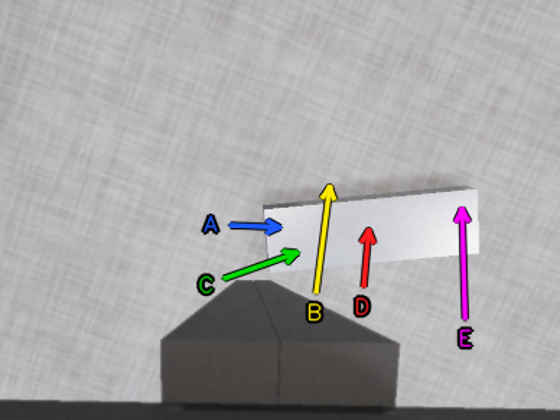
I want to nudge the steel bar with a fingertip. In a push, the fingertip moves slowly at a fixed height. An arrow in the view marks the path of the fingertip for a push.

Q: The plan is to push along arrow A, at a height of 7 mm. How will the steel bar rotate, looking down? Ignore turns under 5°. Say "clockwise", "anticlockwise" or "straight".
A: straight
